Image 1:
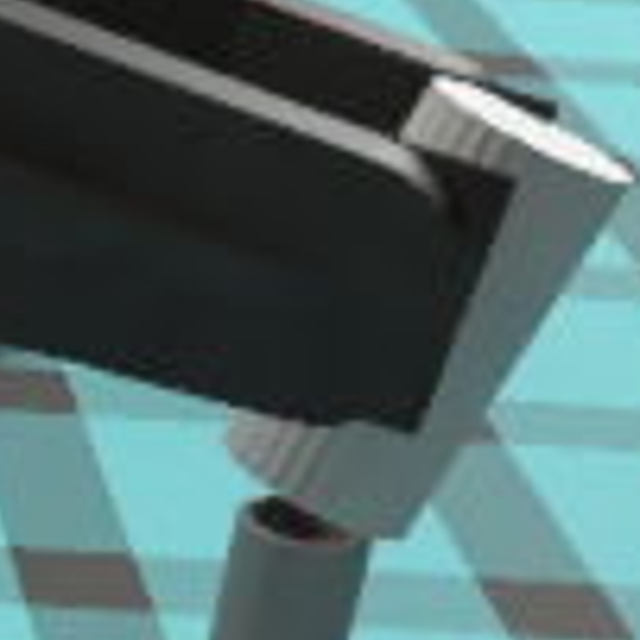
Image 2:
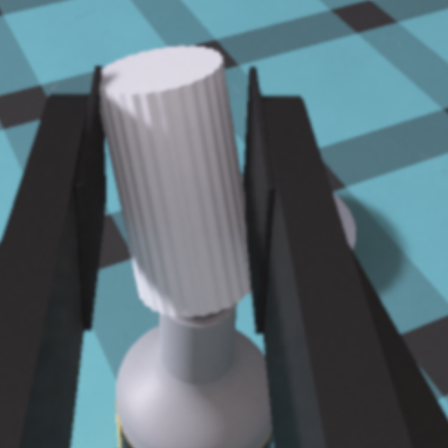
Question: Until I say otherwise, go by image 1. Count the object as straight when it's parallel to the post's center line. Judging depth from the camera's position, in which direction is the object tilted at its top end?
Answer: Away from the camera's position
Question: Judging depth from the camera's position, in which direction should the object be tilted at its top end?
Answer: Toward the camera's position
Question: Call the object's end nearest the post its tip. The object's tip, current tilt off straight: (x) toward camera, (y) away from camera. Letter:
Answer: x
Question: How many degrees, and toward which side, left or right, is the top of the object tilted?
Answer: 18 degrees, right
